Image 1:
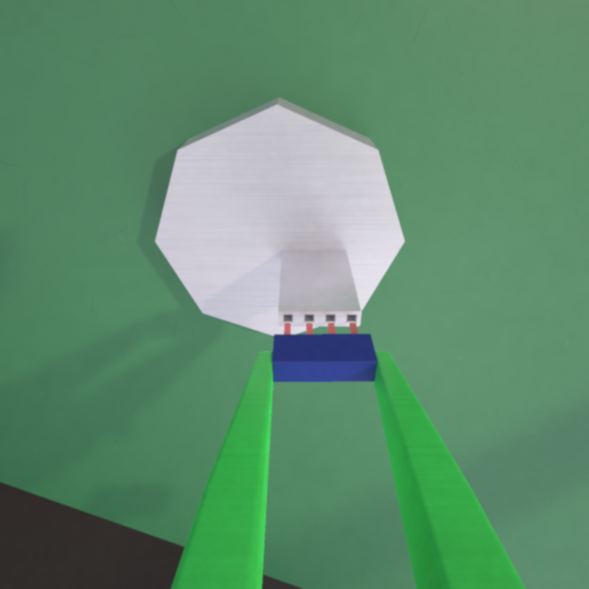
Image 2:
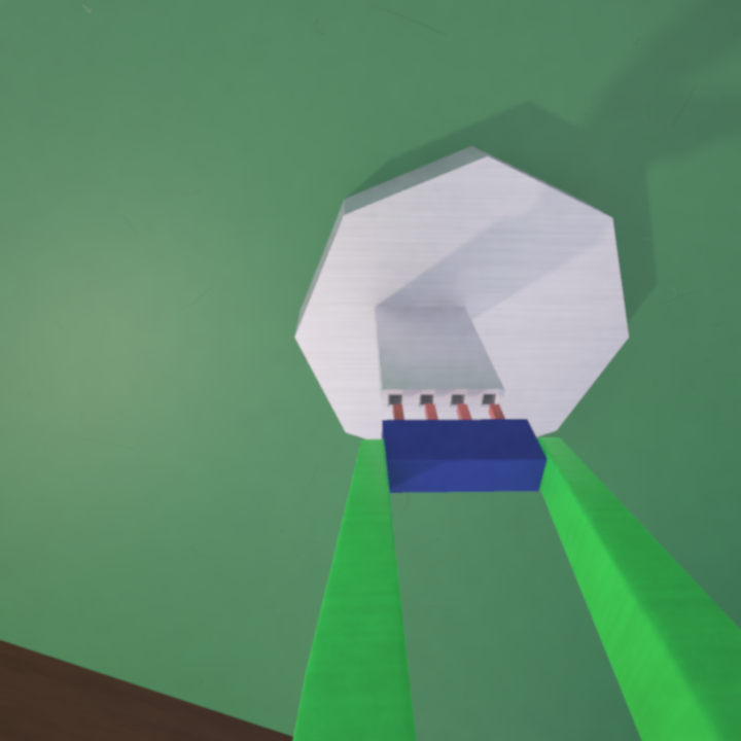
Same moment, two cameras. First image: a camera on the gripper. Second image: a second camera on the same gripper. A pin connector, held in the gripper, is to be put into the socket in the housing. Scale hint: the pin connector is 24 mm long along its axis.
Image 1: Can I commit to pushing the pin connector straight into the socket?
Yes. It's lined up and straight, so push it straight in.
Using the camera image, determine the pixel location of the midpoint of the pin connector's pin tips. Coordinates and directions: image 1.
(320, 325)
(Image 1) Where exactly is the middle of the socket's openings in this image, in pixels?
(319, 318)
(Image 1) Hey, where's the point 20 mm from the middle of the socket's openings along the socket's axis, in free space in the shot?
(322, 354)
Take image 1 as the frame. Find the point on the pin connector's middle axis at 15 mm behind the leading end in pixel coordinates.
(322, 352)
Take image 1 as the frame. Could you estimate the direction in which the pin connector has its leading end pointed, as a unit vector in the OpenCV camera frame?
[0.00, -0.54, 0.84]
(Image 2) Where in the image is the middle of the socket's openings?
(443, 400)
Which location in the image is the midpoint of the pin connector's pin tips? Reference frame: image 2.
(445, 408)
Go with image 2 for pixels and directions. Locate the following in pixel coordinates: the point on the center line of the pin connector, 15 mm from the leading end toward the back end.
(456, 447)
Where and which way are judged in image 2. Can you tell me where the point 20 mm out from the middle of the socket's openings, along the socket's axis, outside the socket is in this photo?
(457, 452)
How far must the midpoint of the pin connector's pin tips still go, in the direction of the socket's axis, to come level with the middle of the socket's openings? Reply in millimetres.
3.7 mm
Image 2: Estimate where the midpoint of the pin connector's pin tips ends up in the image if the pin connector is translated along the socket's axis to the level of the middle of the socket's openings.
(443, 399)
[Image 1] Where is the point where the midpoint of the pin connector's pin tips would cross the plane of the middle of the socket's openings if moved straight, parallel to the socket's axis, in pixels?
(319, 319)
